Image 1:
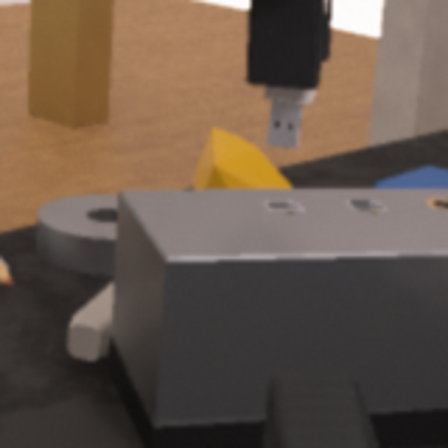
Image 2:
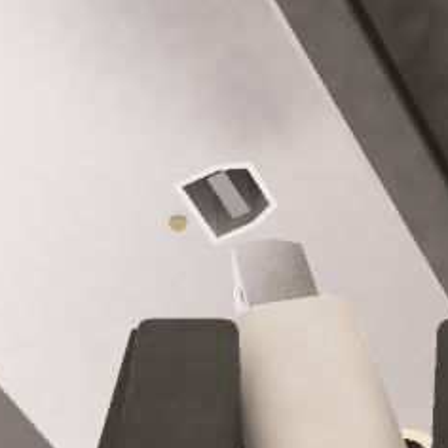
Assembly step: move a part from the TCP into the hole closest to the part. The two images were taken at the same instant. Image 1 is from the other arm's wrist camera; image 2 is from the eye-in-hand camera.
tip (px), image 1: (282, 145)
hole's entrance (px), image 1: (282, 205)
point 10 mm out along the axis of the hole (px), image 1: (286, 169)
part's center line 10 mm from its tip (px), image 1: (287, 108)
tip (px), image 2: (266, 267)
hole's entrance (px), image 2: (228, 199)
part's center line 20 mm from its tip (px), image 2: (308, 401)
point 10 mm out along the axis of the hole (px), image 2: (231, 253)
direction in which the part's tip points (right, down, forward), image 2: [-0.23, -0.60, 0.76]
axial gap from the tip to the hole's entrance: 15.3 mm
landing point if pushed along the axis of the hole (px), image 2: (260, 183)
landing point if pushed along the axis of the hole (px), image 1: (277, 201)

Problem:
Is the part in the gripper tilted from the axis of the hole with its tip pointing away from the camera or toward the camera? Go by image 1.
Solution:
toward

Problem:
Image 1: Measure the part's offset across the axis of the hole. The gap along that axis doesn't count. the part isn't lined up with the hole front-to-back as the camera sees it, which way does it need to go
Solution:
forward, toward the camera

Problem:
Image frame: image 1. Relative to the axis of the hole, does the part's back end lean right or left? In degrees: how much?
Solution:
right, 3 degrees

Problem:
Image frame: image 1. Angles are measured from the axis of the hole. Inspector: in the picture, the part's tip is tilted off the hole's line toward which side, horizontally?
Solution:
Left

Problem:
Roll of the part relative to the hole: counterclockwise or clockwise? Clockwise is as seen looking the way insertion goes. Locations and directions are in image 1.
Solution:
clockwise

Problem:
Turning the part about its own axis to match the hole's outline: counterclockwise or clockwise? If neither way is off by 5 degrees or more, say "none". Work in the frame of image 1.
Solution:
counterclockwise

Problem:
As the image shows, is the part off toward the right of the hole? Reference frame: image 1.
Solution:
No
